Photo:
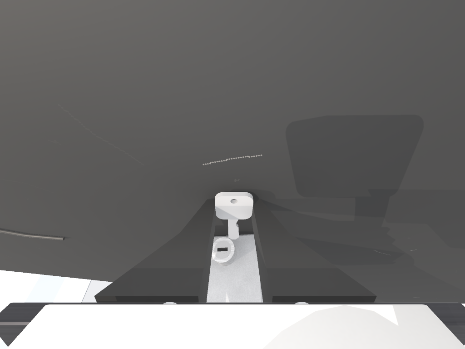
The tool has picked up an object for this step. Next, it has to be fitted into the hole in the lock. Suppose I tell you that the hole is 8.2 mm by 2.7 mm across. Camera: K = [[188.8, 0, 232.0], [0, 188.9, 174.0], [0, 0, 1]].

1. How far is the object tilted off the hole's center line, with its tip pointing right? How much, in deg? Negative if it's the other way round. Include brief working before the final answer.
Tip at (233, 238)
30 mm back along its center line: (233, 212)
If it were straight, that would be at (222, 220)
The difference has a component of 10.9 px right
At about 1.64 px/mm, that's 10.9 / 1.64 = 6.6 mm
Its tail end leans asin(6.6 / 30) = 13° that way, so its tip points left
Final answer: -13

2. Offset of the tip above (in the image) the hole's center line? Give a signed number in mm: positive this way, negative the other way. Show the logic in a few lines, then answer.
Tip at (233, 238), hole at (222, 249)
Gap along the axis ≈ 11.1 mm
Pushed straight in, it lands at (236, 243)
Its miss has a component of 4.8 px up in the image
Scale that way ≈ 1.35 px/mm
Offset = 4.8 / 1.35 = 3.6 mm
Final answer: 3.6

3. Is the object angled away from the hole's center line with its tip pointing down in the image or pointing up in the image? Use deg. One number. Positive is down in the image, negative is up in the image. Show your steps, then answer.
Tip at (233, 238)
30 mm back along its center line: (233, 212)
If it were straight, that would be at (222, 220)
The difference has a component of 7.3 px up in the image
At about 1.54 px/mm, that's 7.3 / 1.54 = 4.7 mm
Its tail end leans asin(4.7 / 30) = 9° that way, so its tip points down in the image
Final answer: 9

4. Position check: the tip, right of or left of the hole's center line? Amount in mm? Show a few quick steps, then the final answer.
Tip at (233, 238), hole at (222, 249)
Gap along the axis ≈ 11.1 mm
Pushed straight in, it lands at (236, 243)
Its miss has a component of 14.4 px right
Scale that way ≈ 1.29 px/mm
Offset = 14.4 / 1.29 = 11.2 mm
Final answer: Right, 11.2 mm
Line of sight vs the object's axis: 29 degrees
